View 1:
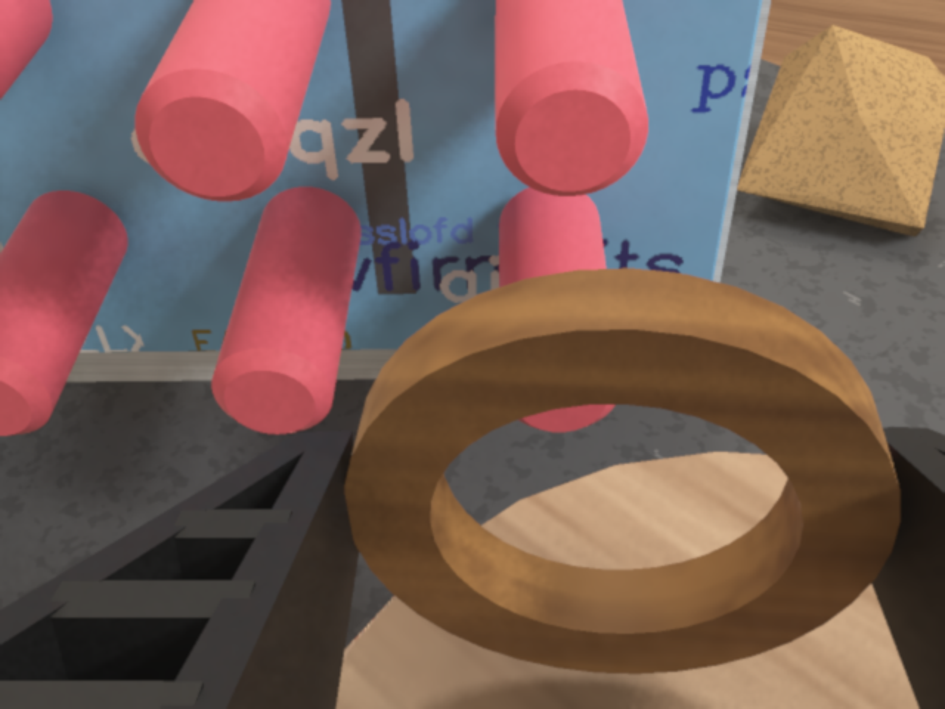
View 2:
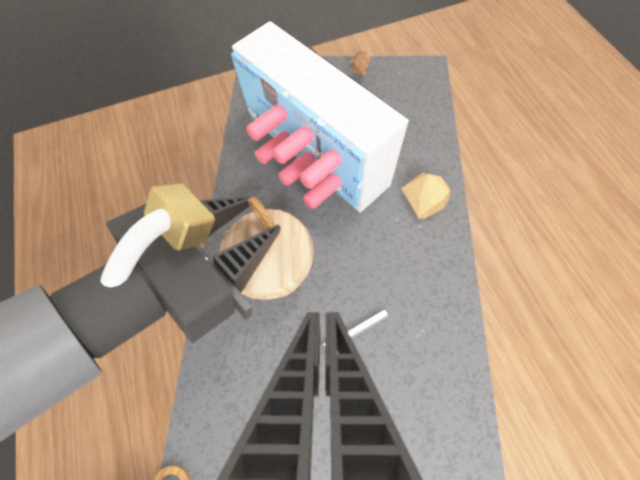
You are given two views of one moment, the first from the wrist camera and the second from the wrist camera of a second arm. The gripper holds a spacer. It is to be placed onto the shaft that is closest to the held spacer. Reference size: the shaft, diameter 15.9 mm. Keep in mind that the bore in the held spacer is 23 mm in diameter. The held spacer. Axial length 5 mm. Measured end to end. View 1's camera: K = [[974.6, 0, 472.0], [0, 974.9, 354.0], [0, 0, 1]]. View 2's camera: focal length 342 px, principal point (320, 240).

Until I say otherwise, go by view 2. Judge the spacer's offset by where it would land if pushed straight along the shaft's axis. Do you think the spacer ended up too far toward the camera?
Yes

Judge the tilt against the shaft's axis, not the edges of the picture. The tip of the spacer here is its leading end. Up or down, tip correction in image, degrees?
Up 4°

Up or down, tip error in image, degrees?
Down 4°

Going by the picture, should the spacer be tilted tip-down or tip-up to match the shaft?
tip-up

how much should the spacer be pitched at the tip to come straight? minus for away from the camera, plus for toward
-2°

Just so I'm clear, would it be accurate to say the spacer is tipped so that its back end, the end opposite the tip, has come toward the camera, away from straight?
No

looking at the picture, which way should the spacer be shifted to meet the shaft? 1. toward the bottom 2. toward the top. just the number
1
